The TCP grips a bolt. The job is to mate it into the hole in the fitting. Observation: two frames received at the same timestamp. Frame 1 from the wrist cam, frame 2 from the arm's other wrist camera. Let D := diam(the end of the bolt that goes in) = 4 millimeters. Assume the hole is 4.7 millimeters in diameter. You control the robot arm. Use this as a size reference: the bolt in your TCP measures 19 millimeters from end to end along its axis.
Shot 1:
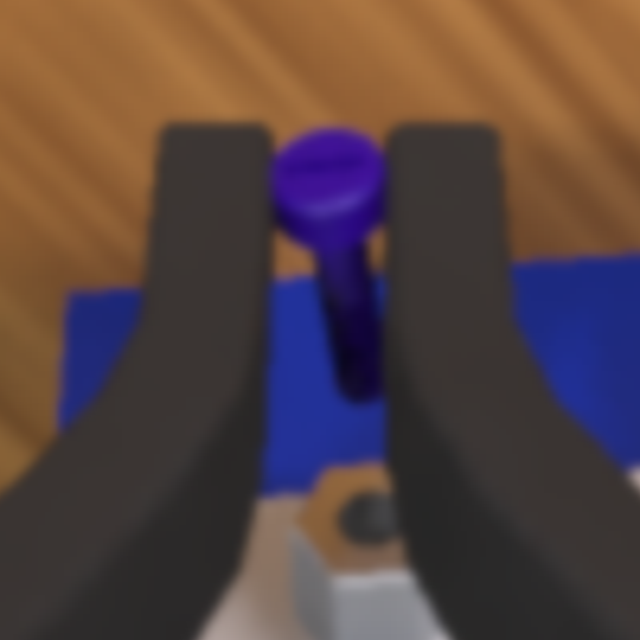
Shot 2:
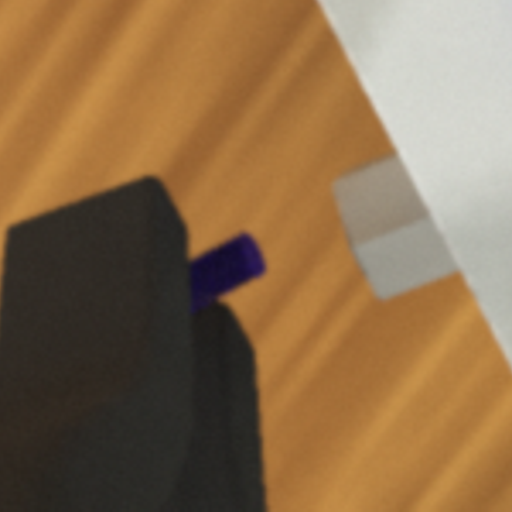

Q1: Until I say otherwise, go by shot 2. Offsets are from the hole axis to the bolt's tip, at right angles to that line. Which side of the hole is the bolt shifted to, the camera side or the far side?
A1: The far side, 2 mm.
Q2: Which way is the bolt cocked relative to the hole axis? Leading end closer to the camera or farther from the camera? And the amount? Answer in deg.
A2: 4 deg closer
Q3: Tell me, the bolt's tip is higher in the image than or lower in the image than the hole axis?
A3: Higher
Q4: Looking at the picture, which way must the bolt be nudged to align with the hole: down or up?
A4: Down
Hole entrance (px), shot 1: (371, 518)
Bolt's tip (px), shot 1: (364, 384)
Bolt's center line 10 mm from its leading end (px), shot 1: (344, 271)
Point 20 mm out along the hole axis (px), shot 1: (363, 291)
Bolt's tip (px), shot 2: (254, 252)
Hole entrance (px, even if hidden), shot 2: (358, 235)
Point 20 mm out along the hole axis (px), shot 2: (134, 323)
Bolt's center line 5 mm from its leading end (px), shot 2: (203, 279)
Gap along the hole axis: 0.009 m
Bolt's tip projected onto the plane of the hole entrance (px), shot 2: (355, 213)
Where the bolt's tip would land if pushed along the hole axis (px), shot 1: (368, 483)
